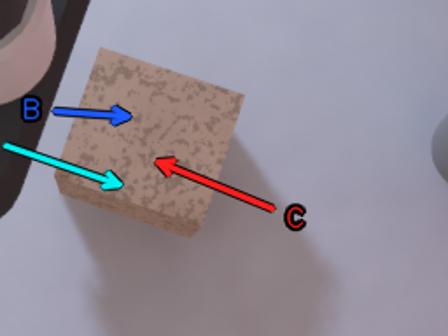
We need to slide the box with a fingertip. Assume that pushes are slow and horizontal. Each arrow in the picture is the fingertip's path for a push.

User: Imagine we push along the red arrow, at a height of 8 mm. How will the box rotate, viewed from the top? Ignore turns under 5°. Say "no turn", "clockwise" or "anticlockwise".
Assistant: no turn
